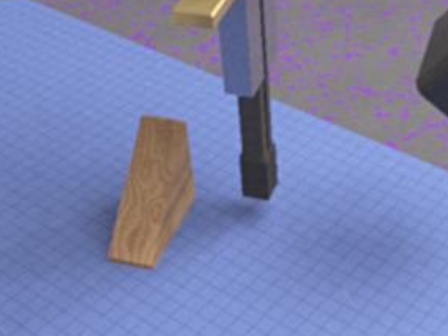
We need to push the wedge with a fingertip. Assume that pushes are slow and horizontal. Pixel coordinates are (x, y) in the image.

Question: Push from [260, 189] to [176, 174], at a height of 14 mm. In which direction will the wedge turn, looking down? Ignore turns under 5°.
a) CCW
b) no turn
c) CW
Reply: a
